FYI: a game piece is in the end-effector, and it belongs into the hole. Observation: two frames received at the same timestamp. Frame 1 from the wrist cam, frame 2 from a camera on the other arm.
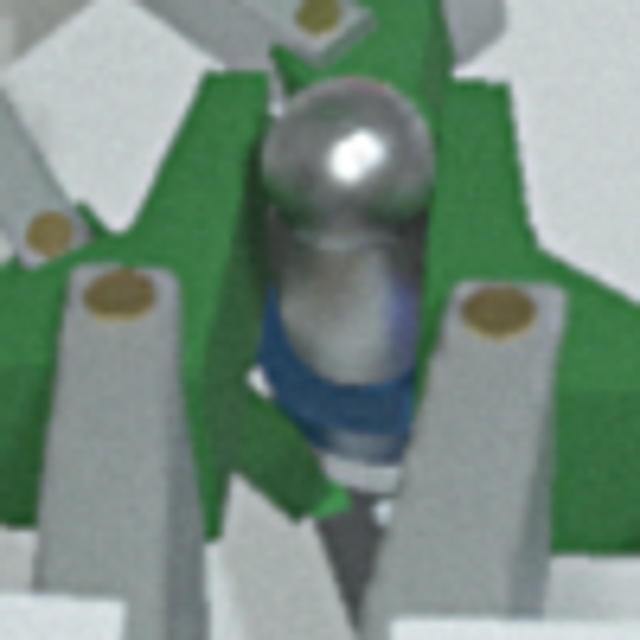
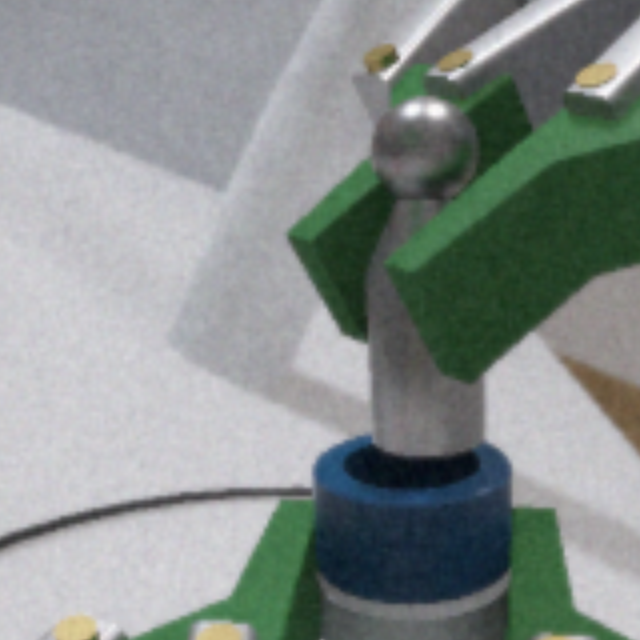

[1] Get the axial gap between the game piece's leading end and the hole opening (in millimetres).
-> 2 mm
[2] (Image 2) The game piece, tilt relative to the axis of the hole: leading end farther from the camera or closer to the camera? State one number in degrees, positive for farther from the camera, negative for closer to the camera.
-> -2
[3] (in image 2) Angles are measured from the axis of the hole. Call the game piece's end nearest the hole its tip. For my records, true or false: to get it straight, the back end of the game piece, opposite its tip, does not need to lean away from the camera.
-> True
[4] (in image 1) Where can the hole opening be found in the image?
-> (375, 302)
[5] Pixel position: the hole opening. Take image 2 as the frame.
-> (411, 462)
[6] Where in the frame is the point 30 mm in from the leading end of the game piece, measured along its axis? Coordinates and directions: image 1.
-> (350, 176)
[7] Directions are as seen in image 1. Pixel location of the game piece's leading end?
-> (359, 311)
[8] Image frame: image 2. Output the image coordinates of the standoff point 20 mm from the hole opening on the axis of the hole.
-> (410, 287)
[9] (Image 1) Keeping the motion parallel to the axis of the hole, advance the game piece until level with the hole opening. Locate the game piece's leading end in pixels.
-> (361, 321)
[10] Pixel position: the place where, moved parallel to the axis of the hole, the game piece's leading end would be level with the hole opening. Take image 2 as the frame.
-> (429, 461)
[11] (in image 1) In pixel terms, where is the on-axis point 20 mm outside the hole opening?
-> (361, 217)
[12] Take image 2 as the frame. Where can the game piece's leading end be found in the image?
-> (429, 440)
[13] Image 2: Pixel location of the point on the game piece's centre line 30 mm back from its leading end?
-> (424, 169)
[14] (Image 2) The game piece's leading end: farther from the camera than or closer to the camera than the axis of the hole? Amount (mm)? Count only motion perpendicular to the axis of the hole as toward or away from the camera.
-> 0 mm
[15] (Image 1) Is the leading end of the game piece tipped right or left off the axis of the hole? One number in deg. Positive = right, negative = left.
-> -2
